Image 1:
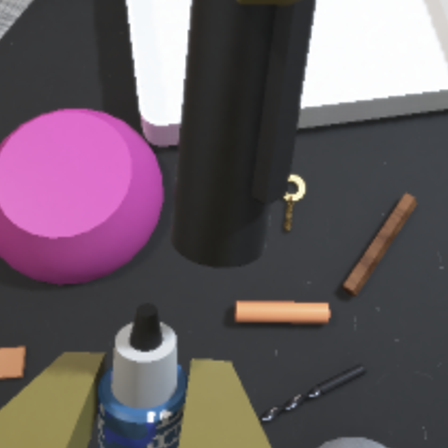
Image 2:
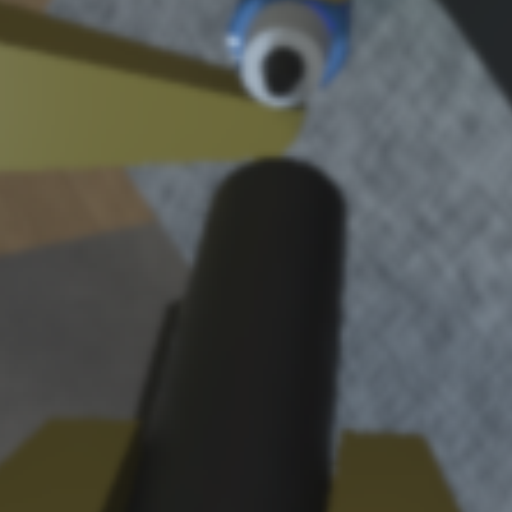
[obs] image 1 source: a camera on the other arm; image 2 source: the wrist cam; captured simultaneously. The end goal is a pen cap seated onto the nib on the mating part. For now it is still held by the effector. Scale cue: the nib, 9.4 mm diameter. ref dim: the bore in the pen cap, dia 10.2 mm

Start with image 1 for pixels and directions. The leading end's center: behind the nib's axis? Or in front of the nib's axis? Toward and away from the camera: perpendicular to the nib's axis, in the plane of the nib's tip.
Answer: Behind
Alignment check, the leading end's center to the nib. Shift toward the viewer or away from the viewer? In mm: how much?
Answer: Toward, 3.0 mm
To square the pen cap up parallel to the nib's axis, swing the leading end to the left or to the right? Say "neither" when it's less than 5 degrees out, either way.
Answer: neither
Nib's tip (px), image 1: [147, 309]
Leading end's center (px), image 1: [218, 241]
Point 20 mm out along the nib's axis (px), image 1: [151, 178]
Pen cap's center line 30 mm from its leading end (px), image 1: [243, 28]
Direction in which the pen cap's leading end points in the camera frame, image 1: [-0.12, 0.93, 0.34]
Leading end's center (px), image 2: [278, 219]
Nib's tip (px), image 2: [279, 85]
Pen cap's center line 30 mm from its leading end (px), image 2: [245, 420]
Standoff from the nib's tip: 9.3 mm
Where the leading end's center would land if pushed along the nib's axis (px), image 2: [285, 176]
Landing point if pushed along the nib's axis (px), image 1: [214, 297]
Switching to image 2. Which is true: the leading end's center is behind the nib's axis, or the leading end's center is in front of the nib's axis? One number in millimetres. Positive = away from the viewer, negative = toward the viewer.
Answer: +9.4
